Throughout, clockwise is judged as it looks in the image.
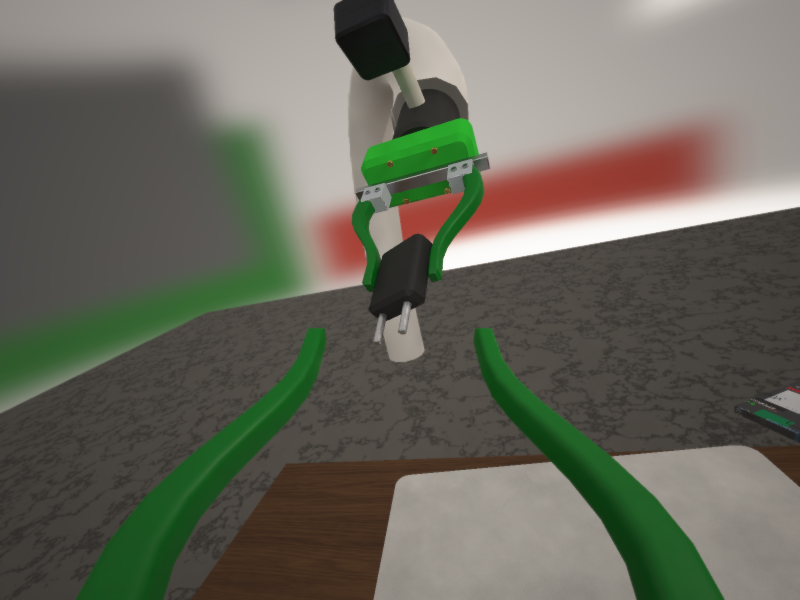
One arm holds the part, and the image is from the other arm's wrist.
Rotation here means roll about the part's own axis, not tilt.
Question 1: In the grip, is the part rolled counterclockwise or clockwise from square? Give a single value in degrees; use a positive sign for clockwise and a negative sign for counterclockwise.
-23.3
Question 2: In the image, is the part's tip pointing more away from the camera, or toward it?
Toward
